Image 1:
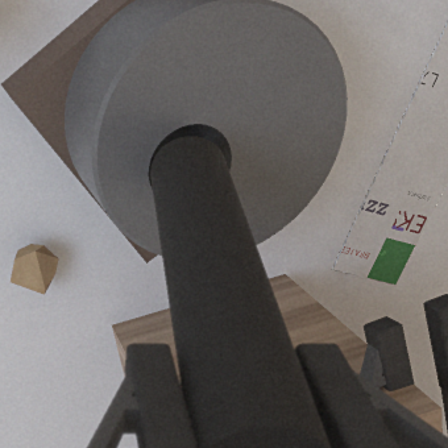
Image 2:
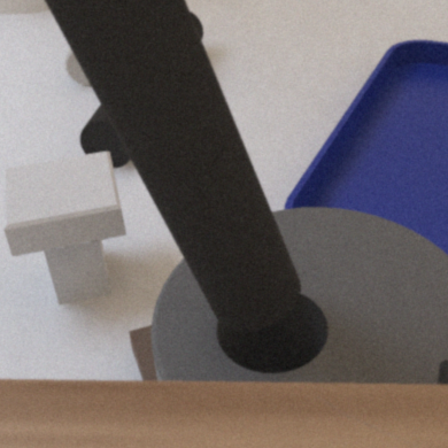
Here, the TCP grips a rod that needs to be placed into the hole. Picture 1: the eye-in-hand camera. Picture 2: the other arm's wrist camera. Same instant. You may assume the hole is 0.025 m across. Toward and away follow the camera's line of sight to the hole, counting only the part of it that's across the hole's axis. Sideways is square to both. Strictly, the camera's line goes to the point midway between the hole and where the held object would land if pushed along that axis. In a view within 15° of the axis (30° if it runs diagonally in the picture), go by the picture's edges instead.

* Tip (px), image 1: (187, 170)
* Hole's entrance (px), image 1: (190, 166)
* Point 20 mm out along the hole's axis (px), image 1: (220, 193)
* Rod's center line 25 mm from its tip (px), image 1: (198, 214)
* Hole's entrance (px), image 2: (272, 328)
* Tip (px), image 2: (256, 295)
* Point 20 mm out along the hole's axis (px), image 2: (271, 266)
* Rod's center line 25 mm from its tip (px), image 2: (218, 214)
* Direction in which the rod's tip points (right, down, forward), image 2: [0.28, 0.67, 0.68]
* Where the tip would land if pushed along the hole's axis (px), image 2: (257, 318)
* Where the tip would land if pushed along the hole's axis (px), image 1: (177, 161)
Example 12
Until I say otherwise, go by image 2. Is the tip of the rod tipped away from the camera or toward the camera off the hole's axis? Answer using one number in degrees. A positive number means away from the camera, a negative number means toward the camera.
-1
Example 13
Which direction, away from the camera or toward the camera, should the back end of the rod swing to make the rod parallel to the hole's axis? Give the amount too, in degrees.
Toward, 1°
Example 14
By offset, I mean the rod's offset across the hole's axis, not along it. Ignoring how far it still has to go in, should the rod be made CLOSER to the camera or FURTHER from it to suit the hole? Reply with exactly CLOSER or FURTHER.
CLOSER
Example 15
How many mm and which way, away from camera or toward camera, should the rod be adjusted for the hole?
3.1 mm toward the camera.
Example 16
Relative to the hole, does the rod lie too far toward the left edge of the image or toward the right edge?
It lies too far toward the left edge.
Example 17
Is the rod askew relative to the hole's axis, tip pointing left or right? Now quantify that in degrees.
Right, 17°
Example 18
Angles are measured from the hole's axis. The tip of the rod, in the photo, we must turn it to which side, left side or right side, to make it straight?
left
